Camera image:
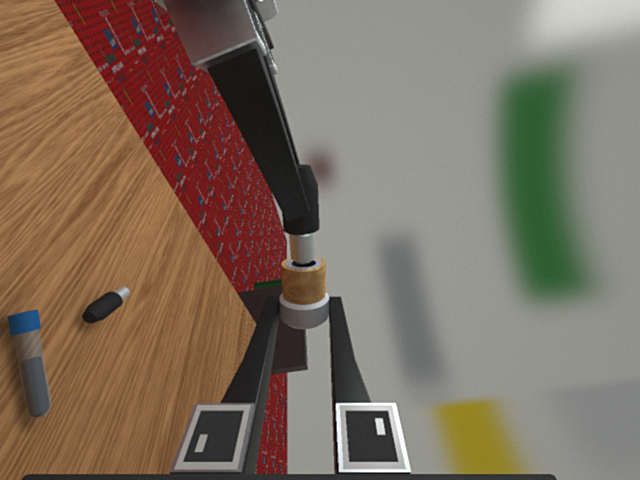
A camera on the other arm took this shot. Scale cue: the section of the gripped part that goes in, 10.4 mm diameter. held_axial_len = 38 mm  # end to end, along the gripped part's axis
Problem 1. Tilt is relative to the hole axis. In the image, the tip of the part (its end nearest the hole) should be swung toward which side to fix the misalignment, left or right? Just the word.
left
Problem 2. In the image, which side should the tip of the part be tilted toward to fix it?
Left
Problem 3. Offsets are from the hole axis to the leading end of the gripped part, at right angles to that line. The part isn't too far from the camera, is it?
No, it isn't.
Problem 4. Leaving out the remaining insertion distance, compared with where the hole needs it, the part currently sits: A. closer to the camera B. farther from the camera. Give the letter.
A
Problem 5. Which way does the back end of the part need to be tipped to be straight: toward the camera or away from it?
The back end needs to be tipped away from the camera.
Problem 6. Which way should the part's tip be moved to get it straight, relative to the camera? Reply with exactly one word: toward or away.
toward
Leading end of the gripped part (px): [303, 259]
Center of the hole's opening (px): [303, 263]
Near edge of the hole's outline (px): [303, 267]
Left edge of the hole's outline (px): [291, 263]
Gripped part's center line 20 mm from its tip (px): [300, 214]
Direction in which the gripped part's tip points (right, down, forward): [0.03, 0.92, 0.38]
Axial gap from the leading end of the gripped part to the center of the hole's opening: 3.0 mm
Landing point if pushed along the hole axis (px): [303, 266]
